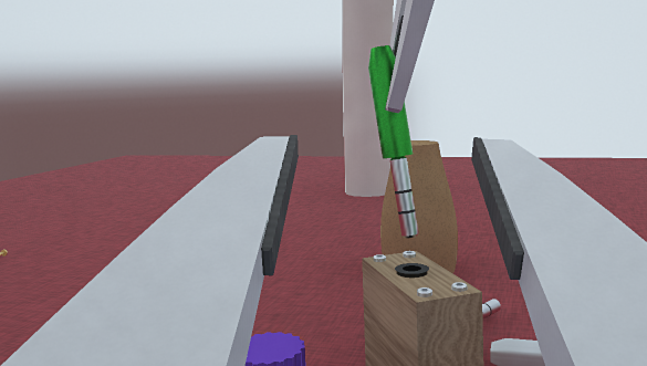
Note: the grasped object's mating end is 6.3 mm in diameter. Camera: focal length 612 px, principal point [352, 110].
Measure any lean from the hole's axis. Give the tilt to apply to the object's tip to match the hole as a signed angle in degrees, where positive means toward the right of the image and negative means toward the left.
-7°

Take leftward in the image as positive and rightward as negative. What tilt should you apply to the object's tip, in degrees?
7°

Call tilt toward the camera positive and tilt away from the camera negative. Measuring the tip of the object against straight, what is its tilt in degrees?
+6°

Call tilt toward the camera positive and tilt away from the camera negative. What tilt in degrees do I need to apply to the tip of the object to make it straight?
-6°

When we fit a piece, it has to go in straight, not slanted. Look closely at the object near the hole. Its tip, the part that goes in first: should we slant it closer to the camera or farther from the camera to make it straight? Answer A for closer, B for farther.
B
